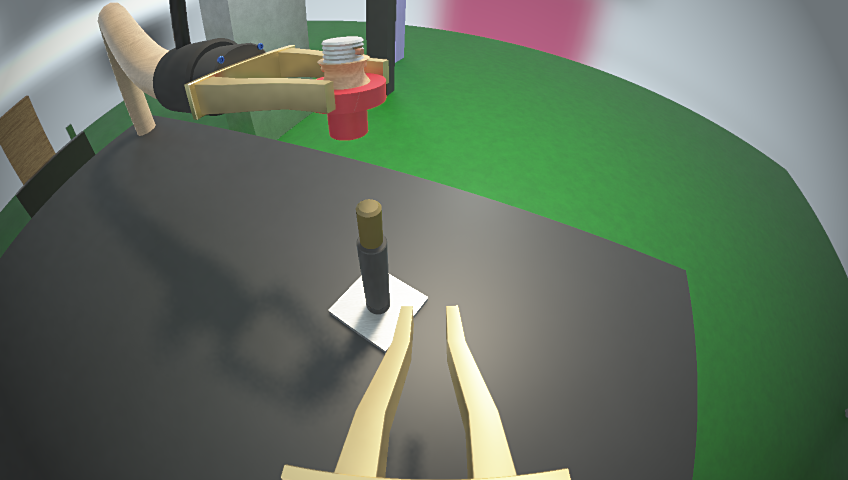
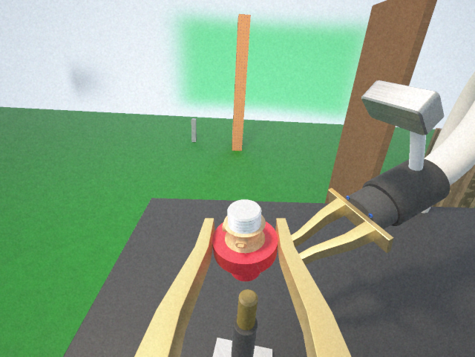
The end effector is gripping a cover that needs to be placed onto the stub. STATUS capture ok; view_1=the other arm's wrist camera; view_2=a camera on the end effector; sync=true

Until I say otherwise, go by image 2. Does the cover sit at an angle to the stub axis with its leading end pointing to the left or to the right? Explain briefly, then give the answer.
Leading end at (245, 268)
50 mm back along its center line: (244, 213)
If it were straight, that would be at (251, 210)
The difference has a component of 6.2 px to the left
At about 1.58 px/mm, that's 6.2 / 1.58 = 3.9 mm
Its rear end leans asin(3.9 / 50) = 4° that way, so its leading end points to the right
Answer: Right
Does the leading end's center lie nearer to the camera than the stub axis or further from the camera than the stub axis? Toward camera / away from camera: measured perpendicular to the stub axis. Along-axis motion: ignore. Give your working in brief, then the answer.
Image 2: leading end at (245, 268), stub at (248, 296)
Image 1: leading end at (348, 132), stub at (368, 205)
Let g be the gap along the axis, d the offset away from image 2's camera, and s the offset to the right in image 2
s ≈ -4.4 mm
In image 2 it looks 17.4 mm out along the axis: 0.62 g + 0.79 d + 0.01 s = 17.4
In image 1 it looks 42.8 mm out along the axis: 0.73 g - 0.44 d - 0.52 s = 42.8
Solving: g = 46.7 mm, d = -14.6 mm
Answer: Nearer
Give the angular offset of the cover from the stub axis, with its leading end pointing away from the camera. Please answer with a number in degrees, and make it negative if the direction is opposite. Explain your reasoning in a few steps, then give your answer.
Leading end at (245, 268)
50 mm back along its center line: (244, 213)
If it were straight, that would be at (251, 210)
The difference has a component of 3.3 px nearer to the camera
At about 0.91 px/mm, that's 3.3 / 0.91 = 3.6 mm
Its rear end leans asin(3.6 / 50) = 4° that way, so its leading end points further from the camera
Answer: 4
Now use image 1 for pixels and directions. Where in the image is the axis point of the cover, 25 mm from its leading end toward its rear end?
(345, 90)
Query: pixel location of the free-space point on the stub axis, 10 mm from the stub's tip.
(367, 193)
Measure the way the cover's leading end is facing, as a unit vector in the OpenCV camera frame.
[-0.03, 0.73, 0.68]
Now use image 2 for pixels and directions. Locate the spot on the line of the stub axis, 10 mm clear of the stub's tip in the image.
(249, 287)
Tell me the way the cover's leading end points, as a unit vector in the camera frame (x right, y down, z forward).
[0.02, 0.88, 0.47]
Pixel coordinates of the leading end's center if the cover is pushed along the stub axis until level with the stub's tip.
(241, 311)
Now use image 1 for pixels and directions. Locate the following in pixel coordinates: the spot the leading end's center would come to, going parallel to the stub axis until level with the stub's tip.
(355, 193)
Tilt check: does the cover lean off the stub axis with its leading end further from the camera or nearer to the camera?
Nearer
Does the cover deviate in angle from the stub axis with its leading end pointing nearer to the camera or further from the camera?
Nearer
